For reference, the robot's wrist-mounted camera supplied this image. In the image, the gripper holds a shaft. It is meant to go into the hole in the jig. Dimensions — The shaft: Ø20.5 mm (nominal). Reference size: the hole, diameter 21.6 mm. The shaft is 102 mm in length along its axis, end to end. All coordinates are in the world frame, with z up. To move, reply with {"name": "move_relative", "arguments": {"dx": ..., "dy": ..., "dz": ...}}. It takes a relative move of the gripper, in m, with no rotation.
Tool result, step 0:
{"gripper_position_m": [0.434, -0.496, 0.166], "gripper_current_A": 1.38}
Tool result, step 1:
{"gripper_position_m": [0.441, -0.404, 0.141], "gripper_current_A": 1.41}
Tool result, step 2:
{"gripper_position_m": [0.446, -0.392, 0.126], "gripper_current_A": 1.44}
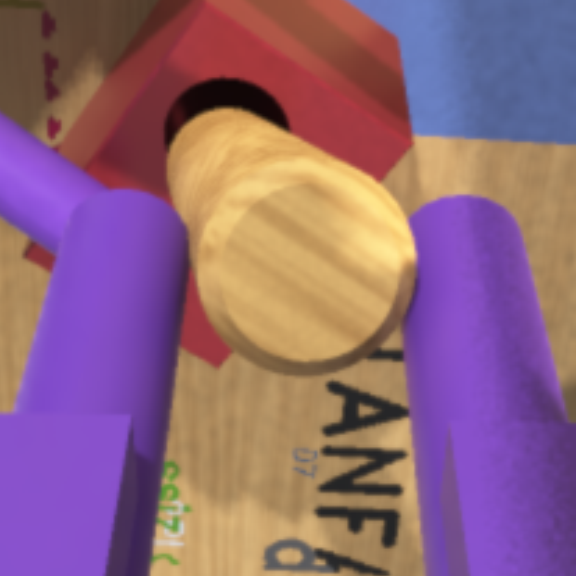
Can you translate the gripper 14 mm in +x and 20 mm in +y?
{"name": "move_relative", "arguments": {"dx": 0.014, "dy": 0.020, "dz": 0.000}}
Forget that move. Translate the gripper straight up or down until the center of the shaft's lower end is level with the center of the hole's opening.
{"name": "move_relative", "arguments": {"dx": 0.000, "dy": 0.000, "dz": -0.003}}
